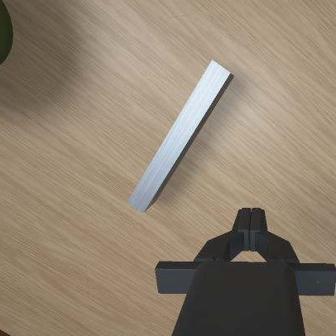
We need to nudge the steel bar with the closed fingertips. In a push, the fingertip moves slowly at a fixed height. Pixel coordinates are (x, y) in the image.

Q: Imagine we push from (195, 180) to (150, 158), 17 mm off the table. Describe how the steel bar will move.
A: It slides, and turns clockwise by about 25° (seen from above).
